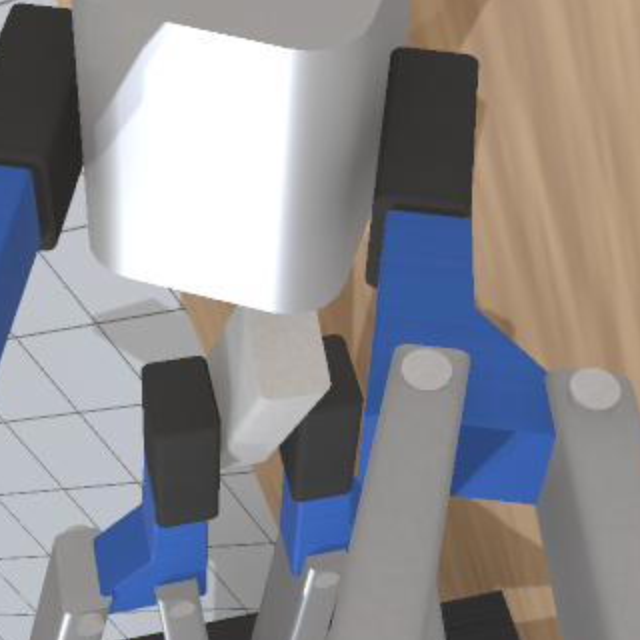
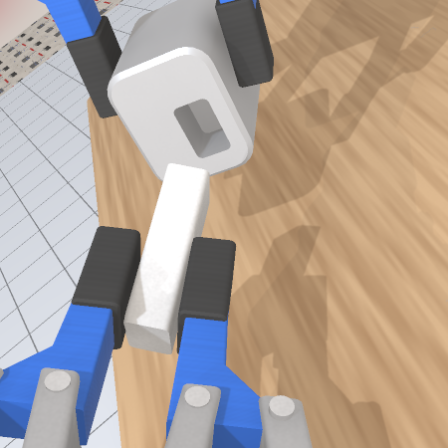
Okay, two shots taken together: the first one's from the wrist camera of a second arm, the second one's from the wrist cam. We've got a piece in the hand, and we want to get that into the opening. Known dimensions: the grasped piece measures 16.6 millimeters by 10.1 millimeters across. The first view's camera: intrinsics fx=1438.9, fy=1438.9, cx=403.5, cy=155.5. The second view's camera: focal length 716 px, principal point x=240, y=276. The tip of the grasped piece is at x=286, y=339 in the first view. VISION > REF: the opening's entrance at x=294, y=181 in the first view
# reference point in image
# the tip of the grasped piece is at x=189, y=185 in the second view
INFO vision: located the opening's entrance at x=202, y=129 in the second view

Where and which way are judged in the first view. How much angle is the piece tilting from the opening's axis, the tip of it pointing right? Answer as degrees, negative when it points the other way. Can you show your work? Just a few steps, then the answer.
Tip at x=286, y=339
30 mm back along its center line: x=244, y=397
If it were straight, that would be at x=278, y=465
The difference has a component of 38.5 px left
At about 6.46 px/mm, that's 38.5 / 6.46 = 6.0 mm
Its tail end leans asin(6.0 / 30) = 12° that way, so its tip points right
So: +12
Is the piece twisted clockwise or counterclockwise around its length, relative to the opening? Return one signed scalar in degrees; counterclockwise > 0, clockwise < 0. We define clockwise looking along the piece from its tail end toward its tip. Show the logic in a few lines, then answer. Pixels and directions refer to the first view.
Across its tip, its midline runs from x=251, y=343 to x=321, y=335
Matched to the opening, that would run from x=252, y=325 to x=320, y=352
So it's rolled about 30° clockwise
So: -30
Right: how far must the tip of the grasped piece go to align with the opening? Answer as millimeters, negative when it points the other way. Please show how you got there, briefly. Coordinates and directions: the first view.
Tip at x=286, y=339, opening at x=294, y=181
Gap along the axis ≈ 29.0 mm
Pushed straight in, it lands at x=296, y=190
Its miss has a component of 2.3 px right
Scale that way ≈ 7.95 px/mm
Offset = 2.3 / 7.95 = 0.3 mm
So: -0.3
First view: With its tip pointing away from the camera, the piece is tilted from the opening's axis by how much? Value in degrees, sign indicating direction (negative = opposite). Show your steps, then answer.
Tip at x=286, y=339
30 mm back along its center line: x=244, y=397
If it were straight, that would be at x=278, y=465
The difference has a component of 56.1 px away from the camera
At about 5.28 px/mm, that's 56.1 / 5.28 = 10.6 mm
Its tail end leans asin(10.6 / 30) = 21° that way, so its tip points towards the camera
So: -21
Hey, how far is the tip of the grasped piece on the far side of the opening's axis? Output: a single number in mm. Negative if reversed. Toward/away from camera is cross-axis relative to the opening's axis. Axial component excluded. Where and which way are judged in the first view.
-1.5
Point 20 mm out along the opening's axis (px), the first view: x=287, y=287
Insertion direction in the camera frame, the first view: [0.10, -0.73, -0.67]
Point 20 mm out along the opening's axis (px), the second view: x=193, y=169
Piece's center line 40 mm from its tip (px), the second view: x=148, y=336
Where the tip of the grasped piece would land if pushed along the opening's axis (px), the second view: x=202, y=124
